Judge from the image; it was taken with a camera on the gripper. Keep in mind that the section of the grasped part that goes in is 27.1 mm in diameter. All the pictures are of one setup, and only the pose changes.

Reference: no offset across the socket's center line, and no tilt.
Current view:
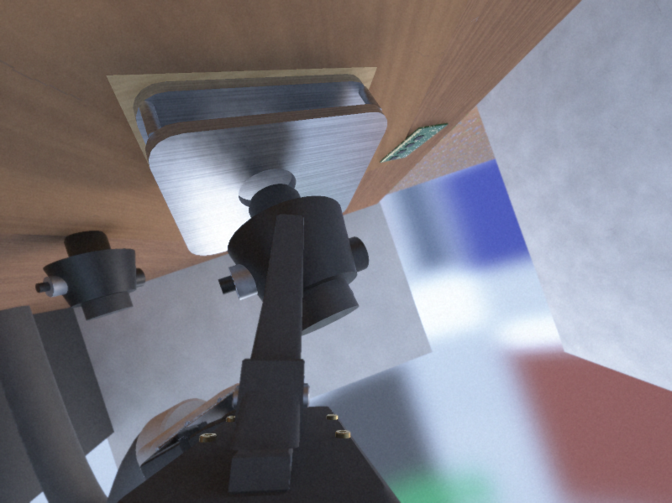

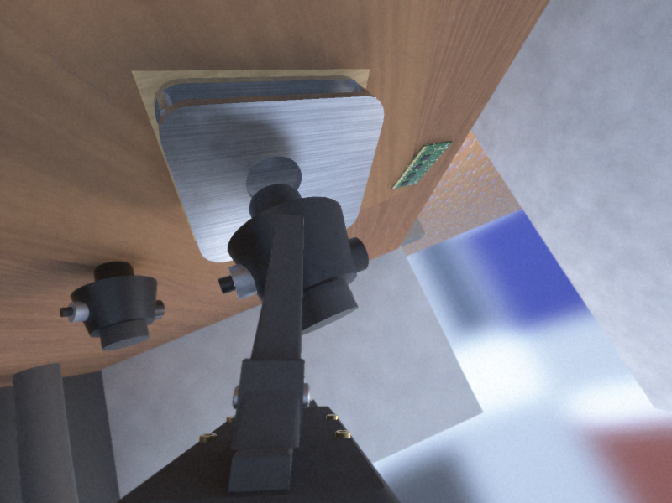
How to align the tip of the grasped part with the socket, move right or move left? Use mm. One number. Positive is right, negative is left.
5.0

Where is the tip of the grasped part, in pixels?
(272, 198)

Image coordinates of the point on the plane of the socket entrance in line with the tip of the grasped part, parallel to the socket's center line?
(266, 185)

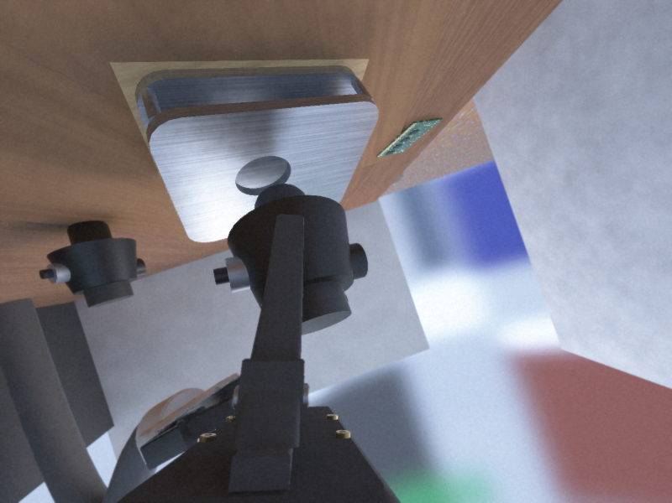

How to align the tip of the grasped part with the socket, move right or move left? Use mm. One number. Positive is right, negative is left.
-2.5

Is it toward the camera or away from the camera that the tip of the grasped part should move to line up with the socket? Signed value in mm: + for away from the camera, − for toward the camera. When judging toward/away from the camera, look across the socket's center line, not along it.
0.7

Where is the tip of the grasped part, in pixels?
(279, 199)

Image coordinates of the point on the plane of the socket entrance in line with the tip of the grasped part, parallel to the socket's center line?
(268, 174)

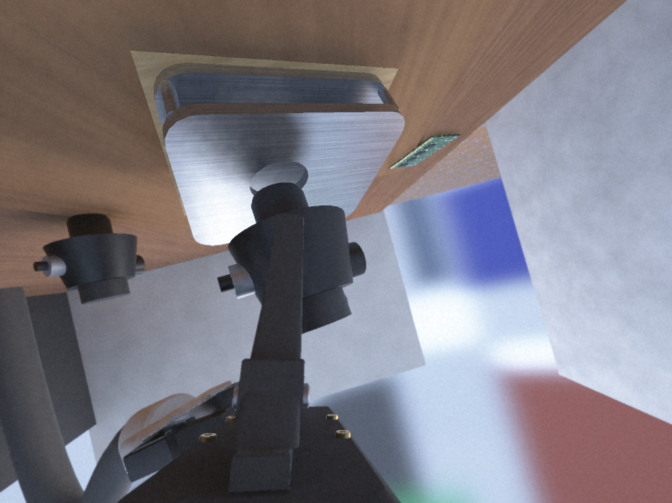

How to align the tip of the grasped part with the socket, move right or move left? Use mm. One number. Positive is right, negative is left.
4.0

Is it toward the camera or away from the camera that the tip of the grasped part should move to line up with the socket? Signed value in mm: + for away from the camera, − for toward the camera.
0.7

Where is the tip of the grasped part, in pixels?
(276, 194)

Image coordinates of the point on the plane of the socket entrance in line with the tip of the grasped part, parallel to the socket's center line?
(272, 184)

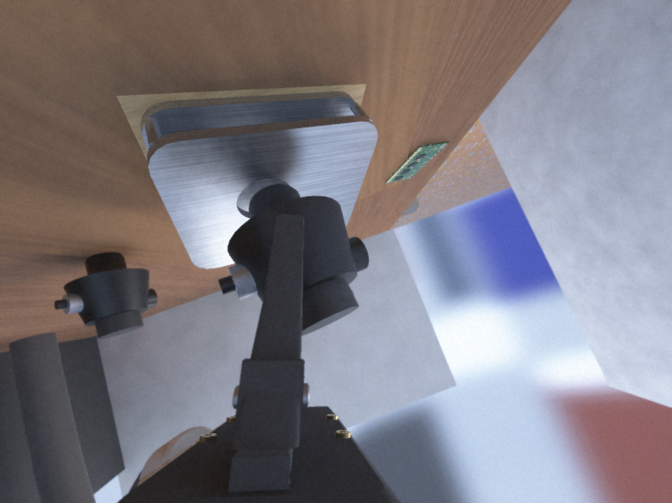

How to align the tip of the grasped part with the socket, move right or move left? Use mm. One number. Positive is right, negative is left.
-3.4

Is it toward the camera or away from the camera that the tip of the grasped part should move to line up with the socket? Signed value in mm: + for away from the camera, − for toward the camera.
6.4

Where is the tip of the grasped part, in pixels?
(272, 199)

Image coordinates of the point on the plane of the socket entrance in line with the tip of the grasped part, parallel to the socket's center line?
(268, 190)

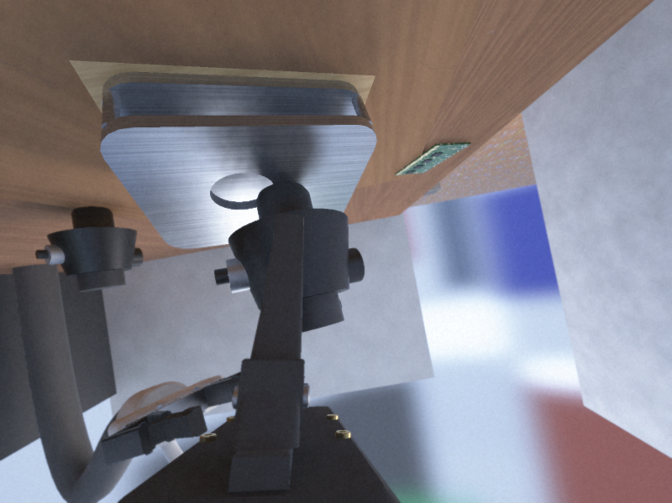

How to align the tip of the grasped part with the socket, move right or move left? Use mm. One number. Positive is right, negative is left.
-18.2

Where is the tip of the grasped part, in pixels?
(281, 193)

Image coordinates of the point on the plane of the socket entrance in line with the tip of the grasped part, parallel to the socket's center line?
(280, 187)

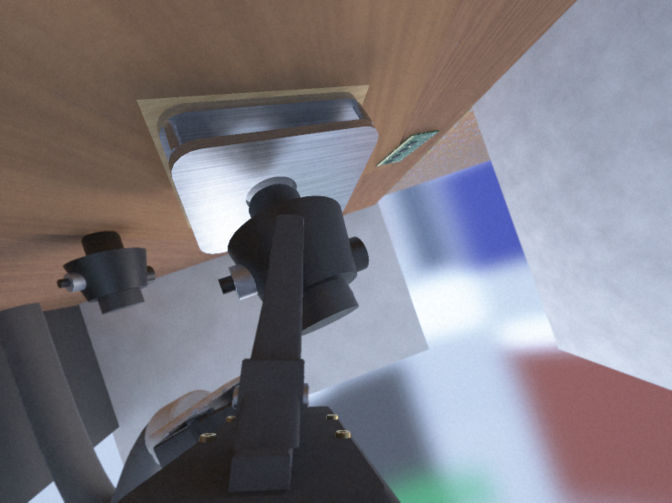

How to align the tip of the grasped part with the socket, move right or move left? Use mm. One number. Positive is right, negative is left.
0.9

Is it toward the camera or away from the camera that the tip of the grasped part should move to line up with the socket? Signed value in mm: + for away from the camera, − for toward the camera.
15.5

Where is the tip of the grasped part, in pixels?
(272, 199)

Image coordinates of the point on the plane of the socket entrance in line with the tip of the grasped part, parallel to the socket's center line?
(263, 180)

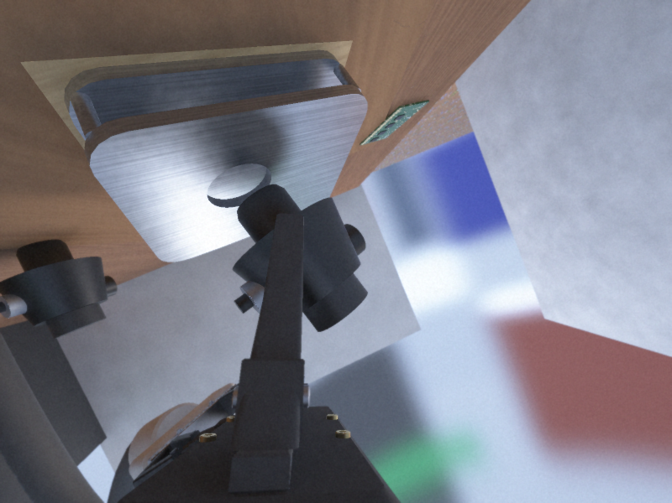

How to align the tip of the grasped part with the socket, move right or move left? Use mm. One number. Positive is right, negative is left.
-4.3

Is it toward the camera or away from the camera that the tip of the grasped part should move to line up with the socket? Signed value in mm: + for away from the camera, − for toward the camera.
-5.6

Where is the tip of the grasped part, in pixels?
(258, 199)

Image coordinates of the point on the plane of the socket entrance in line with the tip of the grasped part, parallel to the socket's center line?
(252, 189)
